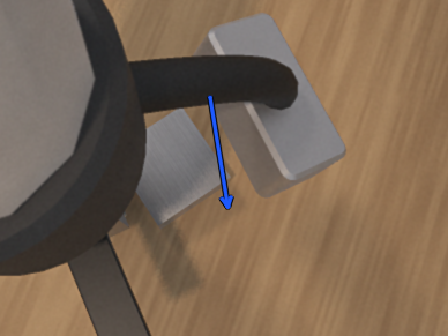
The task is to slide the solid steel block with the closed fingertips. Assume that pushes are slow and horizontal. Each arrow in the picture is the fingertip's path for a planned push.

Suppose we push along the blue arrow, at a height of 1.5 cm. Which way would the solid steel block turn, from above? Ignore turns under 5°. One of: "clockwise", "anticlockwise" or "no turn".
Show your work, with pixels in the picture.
The push goes from (210, 97) to (227, 206).
In the picture, it goes mostly down.
The center of mass is at (170, 168).
The push's line passes right of the center of mass.
Pushing down, right of the center of mass, turns it clockwise.
Answer: clockwise
